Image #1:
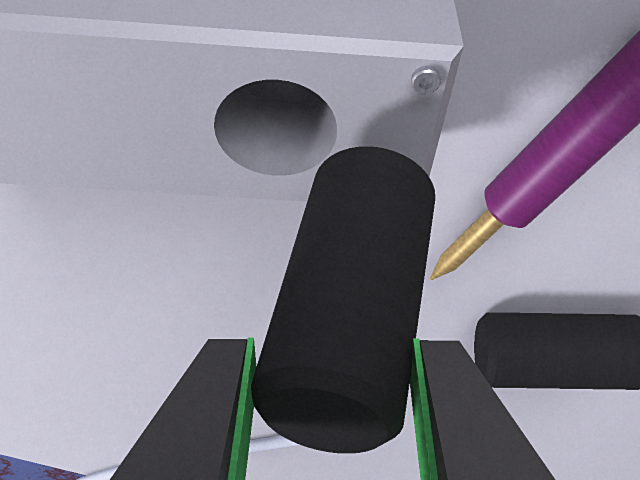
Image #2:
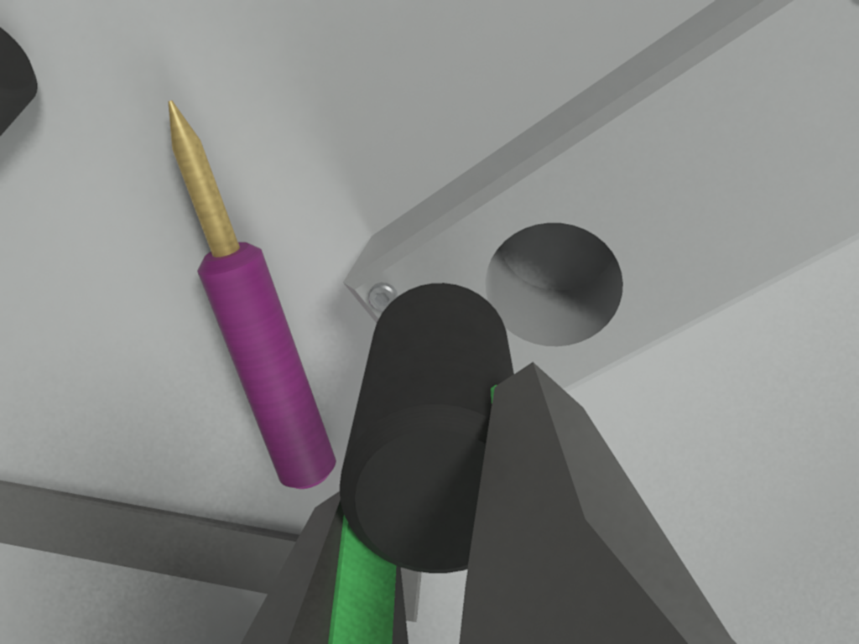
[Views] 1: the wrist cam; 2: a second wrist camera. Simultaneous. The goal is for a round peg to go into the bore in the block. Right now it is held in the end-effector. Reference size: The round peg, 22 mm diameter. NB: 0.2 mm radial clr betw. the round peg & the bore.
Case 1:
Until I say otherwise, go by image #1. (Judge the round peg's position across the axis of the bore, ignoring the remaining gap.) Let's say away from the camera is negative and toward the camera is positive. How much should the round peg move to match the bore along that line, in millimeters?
+5.8 mm
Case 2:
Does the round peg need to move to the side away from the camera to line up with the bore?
No
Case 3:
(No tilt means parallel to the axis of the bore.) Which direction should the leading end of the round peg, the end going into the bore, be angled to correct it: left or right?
left
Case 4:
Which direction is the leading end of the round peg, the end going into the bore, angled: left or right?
right
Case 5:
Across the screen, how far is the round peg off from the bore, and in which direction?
18.2 mm to the right
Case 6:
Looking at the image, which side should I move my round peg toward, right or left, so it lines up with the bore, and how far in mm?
Left, 18.2 mm
